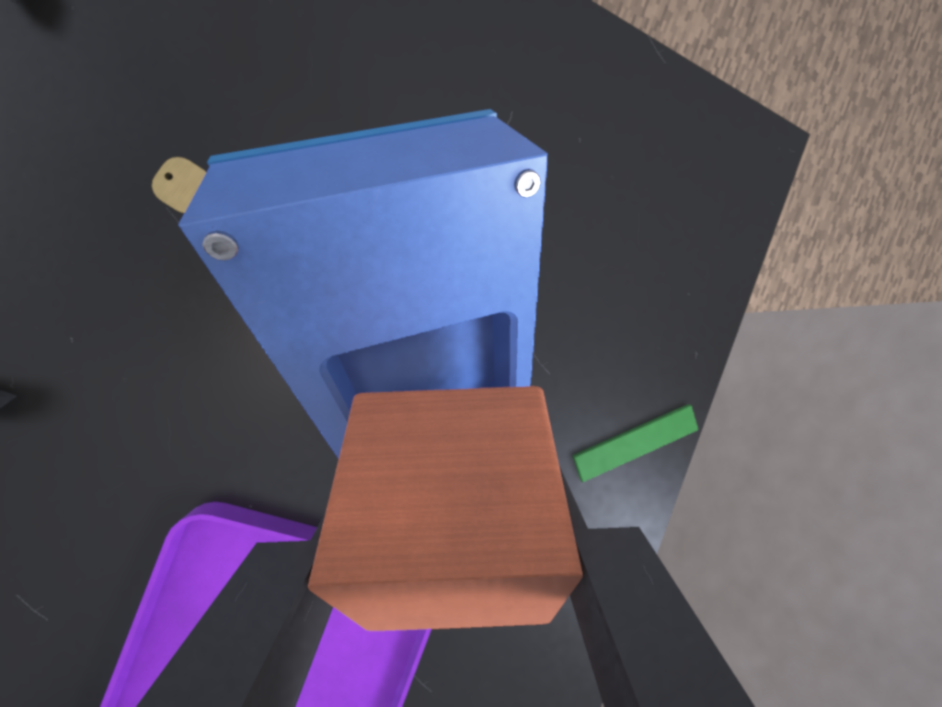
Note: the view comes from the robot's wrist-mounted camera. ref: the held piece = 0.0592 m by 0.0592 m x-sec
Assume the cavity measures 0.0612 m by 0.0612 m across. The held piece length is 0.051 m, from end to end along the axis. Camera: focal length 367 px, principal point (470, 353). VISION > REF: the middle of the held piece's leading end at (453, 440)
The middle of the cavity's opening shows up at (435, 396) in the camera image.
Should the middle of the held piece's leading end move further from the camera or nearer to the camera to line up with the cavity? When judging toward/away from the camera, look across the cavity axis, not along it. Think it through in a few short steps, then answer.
Leading end at (453, 440), cavity at (435, 396)
Gap along the axis ≈ 14.7 mm
Pushed straight in, it lands at (443, 408)
Its miss has a component of 14.2 px further from the camera
Scale that way ≈ 1.59 px/mm
Offset = 14.2 / 1.59 = 8.9 mm
=> Nearer
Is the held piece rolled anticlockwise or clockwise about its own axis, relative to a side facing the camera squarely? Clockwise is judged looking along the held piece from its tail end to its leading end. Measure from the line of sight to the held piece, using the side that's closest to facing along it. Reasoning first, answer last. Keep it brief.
Across its leading end, its midline runs from (372, 443) to (534, 436)
Square to the camera, that would run from (371, 440) to (534, 439)
So it's rolled about 3° anticlockwise
=> Anticlockwise
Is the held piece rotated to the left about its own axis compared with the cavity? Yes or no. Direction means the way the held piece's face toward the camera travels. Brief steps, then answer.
Across its leading end, its midline runs from (372, 443) to (534, 436)
Matched to the cavity, that would run from (373, 445) to (535, 434)
So it's rolled about 3° to the right
=> No
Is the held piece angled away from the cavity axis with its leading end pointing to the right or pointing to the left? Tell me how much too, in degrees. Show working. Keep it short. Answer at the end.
Leading end at (453, 440)
50 mm back along its center line: (453, 603)
If it were straight, that would be at (502, 593)
The difference has a component of 50.4 px to the left
At about 3.77 px/mm, that's 50.4 / 3.77 = 13.4 mm
Its tail end leans asin(13.4 / 50) = 16° that way, so its leading end points to the right
=> 16° right
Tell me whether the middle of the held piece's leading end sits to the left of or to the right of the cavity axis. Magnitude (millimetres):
1.6 mm right
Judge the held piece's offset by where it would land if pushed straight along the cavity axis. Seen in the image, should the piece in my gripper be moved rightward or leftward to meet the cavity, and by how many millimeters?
Leftward, 1.6 mm
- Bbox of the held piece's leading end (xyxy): [351, 384, 544, 480]
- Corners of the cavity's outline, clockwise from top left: (321, 363), (512, 313), (511, 418), (374, 461)
